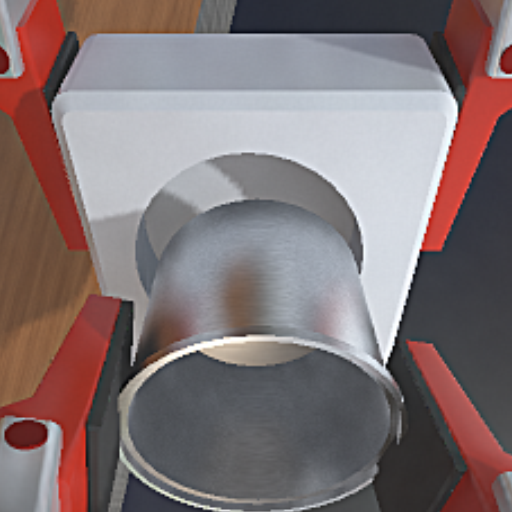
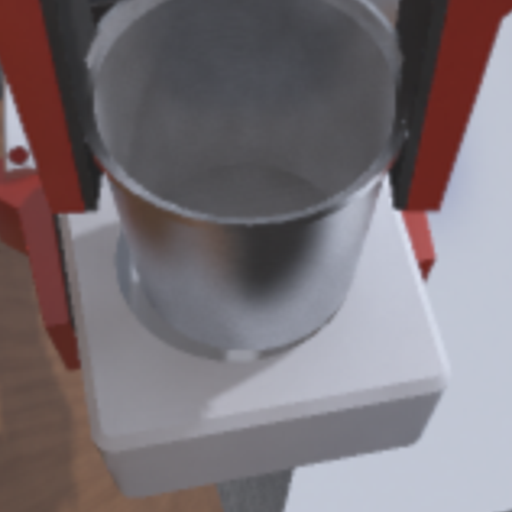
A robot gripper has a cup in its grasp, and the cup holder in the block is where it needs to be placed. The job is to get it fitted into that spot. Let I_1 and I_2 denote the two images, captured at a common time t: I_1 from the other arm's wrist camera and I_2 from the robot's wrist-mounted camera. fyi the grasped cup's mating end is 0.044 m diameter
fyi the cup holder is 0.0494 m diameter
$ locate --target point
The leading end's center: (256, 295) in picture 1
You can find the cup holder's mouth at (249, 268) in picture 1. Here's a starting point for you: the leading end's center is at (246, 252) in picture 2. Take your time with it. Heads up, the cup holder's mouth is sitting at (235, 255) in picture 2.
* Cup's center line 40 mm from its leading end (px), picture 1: (258, 441)
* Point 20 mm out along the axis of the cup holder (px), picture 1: (248, 330)
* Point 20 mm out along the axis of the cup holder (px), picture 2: (232, 186)
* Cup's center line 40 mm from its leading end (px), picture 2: (245, 85)
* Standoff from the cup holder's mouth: 4.9 mm
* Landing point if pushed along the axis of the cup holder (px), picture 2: (246, 267)
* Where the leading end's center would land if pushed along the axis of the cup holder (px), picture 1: (256, 281)
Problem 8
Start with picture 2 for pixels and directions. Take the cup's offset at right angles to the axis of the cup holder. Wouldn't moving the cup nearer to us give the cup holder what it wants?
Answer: No
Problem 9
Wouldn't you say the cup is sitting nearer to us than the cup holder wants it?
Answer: Yes
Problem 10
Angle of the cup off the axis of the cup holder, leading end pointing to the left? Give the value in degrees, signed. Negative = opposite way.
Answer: 0
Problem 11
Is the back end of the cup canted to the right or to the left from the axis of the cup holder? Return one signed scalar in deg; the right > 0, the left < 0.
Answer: 0
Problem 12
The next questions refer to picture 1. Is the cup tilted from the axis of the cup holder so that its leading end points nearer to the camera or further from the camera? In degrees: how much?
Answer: 0 degrees
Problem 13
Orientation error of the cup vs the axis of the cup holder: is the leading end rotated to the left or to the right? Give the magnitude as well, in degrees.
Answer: 0 degrees
